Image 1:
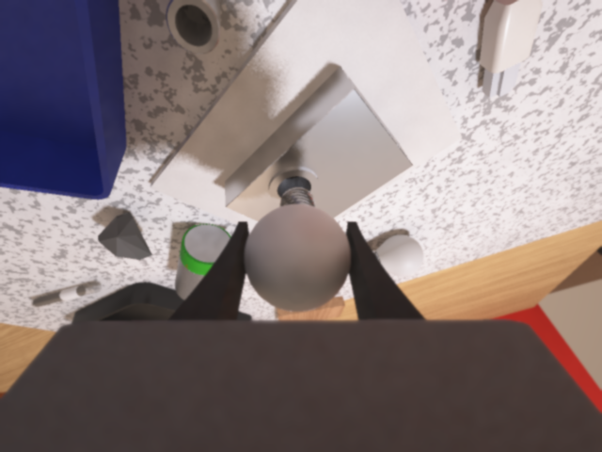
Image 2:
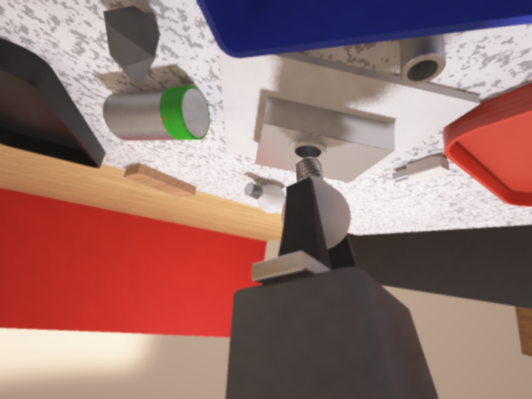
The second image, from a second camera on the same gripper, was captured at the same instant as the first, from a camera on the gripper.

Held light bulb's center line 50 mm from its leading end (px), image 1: (297, 279)
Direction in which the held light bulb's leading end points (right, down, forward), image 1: [-0.01, -0.58, 0.82]
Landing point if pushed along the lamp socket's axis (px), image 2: (309, 152)
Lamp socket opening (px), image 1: (294, 189)
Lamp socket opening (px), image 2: (307, 152)
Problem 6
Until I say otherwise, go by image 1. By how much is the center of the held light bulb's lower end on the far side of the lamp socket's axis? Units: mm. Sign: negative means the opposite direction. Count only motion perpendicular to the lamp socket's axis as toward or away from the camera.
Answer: -1.0
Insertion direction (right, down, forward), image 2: [0.15, -0.95, 0.28]
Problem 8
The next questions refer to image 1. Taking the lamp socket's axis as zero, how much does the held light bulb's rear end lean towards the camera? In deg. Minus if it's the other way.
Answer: +20
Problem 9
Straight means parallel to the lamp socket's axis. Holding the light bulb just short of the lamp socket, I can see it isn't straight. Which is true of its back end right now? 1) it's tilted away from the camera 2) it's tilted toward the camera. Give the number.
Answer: 2
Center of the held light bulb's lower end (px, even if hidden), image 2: (307, 165)
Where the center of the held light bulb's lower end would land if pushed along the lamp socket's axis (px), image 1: (294, 187)
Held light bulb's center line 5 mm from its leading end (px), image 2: (308, 170)
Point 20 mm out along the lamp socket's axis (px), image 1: (301, 220)
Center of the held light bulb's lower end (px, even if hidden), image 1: (297, 202)
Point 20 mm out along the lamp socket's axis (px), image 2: (304, 179)
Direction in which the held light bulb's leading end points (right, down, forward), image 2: [0.00, -0.81, 0.58]
